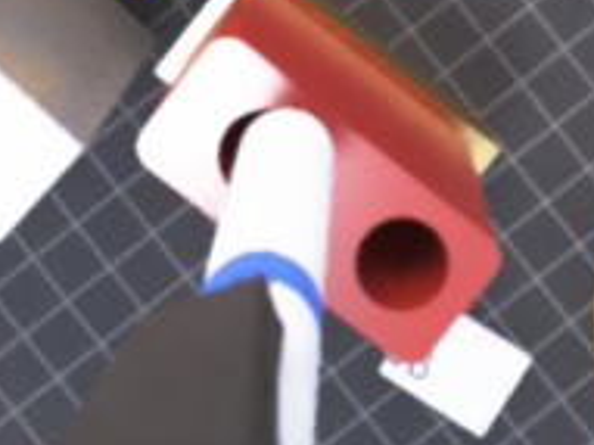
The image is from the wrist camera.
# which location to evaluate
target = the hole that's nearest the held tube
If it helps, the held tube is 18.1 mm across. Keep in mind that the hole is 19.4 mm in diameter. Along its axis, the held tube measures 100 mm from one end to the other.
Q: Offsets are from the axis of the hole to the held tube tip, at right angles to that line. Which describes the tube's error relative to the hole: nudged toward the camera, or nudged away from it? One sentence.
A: It's nudged toward the camera.

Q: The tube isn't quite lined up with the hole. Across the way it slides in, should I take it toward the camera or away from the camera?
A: away

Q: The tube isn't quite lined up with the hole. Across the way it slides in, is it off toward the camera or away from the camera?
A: toward

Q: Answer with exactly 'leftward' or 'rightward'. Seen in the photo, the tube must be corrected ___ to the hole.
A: leftward

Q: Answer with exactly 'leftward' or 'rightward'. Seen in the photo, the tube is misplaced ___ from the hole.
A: rightward

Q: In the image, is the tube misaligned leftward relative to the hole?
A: No

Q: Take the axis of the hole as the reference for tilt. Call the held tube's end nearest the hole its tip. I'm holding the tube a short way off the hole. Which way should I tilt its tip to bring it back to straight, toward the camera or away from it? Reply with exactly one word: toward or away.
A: away
